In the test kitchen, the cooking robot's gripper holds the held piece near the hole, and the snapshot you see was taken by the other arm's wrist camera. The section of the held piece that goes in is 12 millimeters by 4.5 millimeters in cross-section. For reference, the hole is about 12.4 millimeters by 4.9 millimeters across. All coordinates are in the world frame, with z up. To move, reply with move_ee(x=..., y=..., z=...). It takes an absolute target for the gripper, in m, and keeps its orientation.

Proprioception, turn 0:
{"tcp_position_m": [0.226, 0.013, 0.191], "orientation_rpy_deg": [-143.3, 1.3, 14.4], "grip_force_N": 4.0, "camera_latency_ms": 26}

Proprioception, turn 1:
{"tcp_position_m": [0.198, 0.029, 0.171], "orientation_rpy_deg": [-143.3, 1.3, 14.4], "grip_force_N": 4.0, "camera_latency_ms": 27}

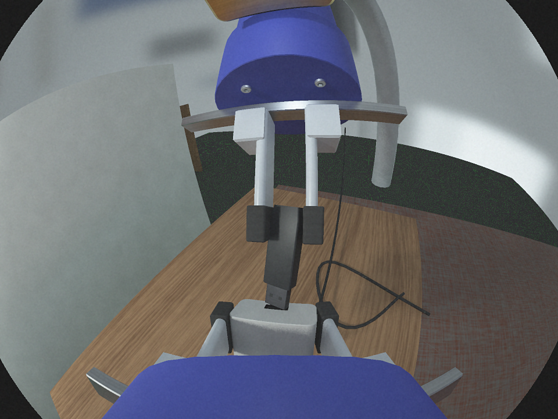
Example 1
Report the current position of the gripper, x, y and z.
[0.198, 0.029, 0.171]

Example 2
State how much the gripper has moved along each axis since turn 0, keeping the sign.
[-0.028, 0.016, -0.020]

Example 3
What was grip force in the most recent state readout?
4.0 N
